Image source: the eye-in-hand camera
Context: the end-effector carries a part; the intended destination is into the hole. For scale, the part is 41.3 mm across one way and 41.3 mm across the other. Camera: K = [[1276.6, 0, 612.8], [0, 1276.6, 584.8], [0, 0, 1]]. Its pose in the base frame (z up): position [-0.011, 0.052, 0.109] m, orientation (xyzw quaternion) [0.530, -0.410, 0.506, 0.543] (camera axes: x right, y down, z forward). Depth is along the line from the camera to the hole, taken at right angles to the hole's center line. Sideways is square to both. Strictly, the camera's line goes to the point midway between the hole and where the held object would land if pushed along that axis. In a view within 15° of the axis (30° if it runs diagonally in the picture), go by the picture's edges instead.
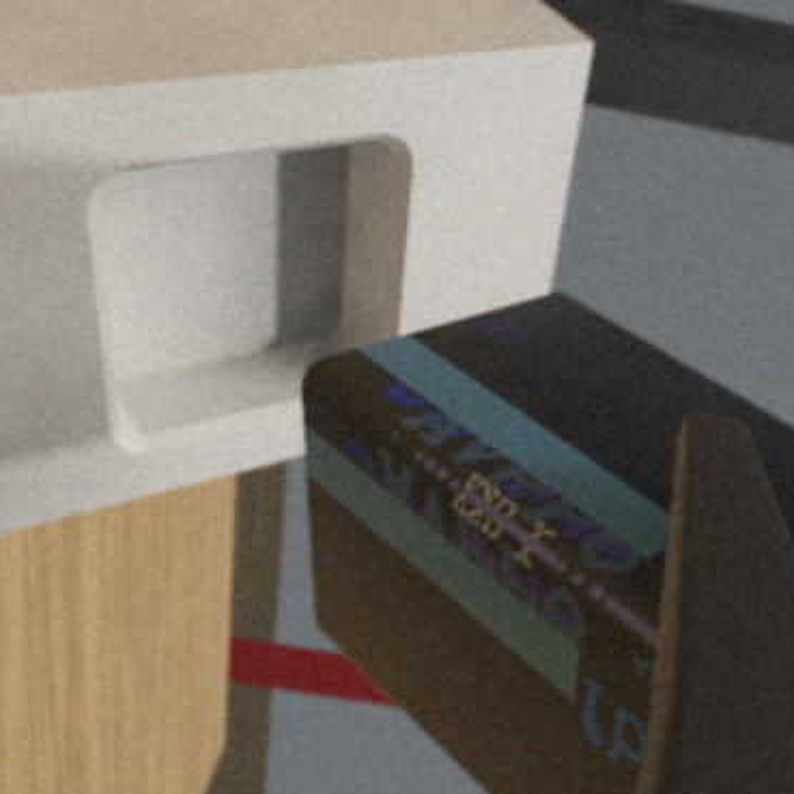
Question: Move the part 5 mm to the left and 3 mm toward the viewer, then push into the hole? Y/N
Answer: No. Tilt the part's tail end 9° to the left and 4° away from the viewer, pivoting on its leading end. Then make that move, and guide it straight in.
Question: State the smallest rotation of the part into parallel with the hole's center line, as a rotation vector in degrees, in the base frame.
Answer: [1, -8, 7]
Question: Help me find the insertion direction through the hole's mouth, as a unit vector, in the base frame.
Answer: [0.60, -0.52, -0.61]
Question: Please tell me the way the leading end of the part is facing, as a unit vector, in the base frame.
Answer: [0.44, -0.59, -0.68]
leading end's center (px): (443, 463)
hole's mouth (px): (262, 299)
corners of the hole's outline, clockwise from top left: (100, 182), (403, 143), (384, 386), (125, 448)
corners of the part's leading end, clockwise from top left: (298, 363), (571, 286), (552, 538), (315, 638)
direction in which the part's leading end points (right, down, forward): [-0.66, -0.50, 0.55]
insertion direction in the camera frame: [-0.57, -0.65, 0.51]
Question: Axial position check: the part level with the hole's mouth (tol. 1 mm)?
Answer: no
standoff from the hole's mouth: 43 mm
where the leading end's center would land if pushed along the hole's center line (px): (299, 291)
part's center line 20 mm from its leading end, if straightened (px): (522, 558)
